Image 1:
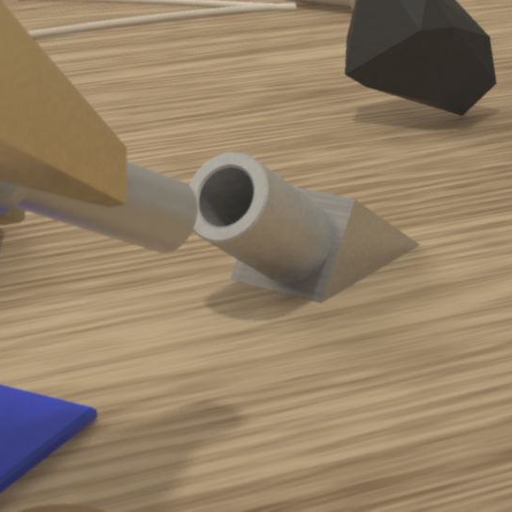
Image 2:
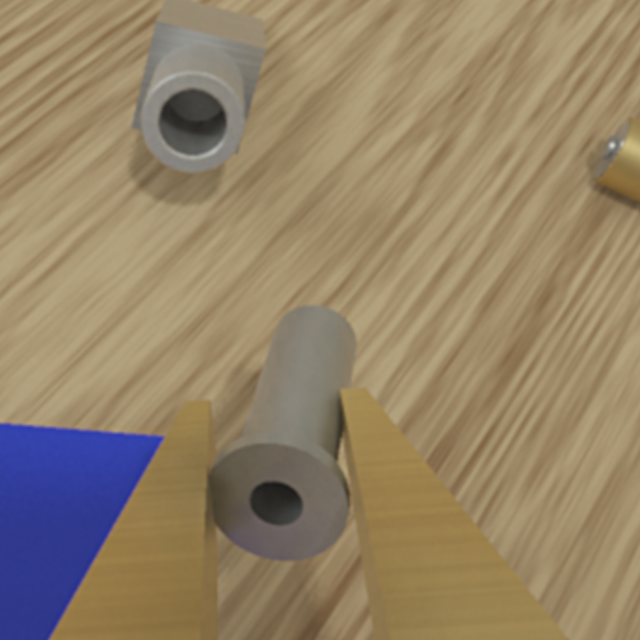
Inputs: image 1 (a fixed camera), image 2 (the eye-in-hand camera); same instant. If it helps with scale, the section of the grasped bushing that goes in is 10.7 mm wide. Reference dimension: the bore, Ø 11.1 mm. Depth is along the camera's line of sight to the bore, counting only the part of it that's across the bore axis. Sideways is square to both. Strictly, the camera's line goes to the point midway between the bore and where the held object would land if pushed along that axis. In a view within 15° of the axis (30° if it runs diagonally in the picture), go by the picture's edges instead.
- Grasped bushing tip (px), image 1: (169, 216)
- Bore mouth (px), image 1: (224, 196)
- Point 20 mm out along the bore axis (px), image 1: (165, 157)
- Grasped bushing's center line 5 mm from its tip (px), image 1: (145, 208)
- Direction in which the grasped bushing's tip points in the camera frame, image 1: [0.69, 0.26, 0.68]
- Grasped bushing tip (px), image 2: (315, 341)
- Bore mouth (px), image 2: (192, 123)
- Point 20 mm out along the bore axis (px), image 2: (187, 157)
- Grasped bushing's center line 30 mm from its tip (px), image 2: (280, 485)
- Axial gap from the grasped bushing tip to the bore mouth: 42.0 mm
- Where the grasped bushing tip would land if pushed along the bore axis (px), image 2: (296, 230)
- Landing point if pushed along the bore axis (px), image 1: (301, 294)
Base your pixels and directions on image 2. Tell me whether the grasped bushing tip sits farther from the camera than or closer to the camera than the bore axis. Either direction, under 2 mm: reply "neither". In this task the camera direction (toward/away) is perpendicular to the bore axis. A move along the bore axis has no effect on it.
Farther
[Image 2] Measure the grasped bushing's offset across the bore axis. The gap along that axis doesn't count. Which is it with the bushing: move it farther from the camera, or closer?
Move it closer to the camera, 19.0 mm.
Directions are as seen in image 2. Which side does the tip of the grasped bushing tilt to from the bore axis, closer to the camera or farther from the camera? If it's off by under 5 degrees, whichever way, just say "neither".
neither
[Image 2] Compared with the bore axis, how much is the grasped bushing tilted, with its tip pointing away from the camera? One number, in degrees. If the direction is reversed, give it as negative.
-3
